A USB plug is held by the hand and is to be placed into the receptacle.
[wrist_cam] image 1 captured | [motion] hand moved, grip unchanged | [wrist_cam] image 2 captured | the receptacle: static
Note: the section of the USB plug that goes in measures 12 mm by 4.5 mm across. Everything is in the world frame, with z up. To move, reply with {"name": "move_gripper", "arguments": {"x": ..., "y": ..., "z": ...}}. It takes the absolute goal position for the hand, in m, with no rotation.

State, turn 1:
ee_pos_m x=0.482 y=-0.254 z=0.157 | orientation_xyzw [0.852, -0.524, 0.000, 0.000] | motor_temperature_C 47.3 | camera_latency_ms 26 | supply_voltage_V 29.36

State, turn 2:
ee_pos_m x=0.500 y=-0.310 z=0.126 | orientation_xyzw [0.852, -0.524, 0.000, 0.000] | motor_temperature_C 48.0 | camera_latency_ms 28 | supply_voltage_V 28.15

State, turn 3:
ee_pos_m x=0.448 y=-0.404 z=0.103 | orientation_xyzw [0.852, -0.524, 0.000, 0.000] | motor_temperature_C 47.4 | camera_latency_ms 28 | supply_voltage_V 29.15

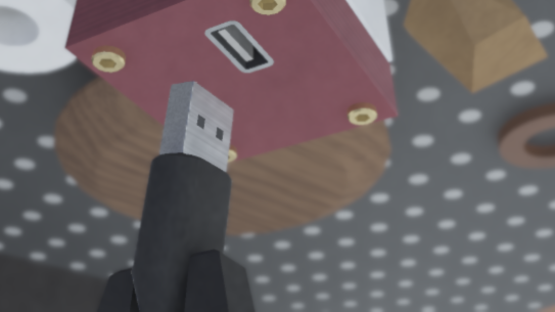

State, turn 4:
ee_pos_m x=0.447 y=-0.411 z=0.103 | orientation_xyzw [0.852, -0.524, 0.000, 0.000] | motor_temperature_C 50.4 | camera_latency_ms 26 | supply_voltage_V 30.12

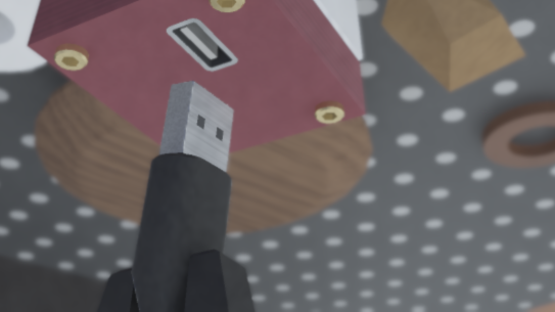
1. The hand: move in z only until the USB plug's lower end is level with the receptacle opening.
{"name": "move_gripper", "arguments": {"x": 0.447, "y": -0.411, "z": 0.092}}
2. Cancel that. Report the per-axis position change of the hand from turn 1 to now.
x=-0.035 y=-0.157 z=-0.054
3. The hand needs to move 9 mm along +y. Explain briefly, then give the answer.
Now at x=0.447 y=-0.411 z=0.103
Move by x=0.000 y=0.009 z=0.000
x: 0.447 + 0.000 = 0.447
y: -0.411 + 0.009 = -0.402
z: 0.103 + 0.000 = 0.103
Answer: {"name": "move_gripper", "arguments": {"x": 0.447, "y": -0.402, "z": 0.103}}
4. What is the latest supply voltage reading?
30.12 V
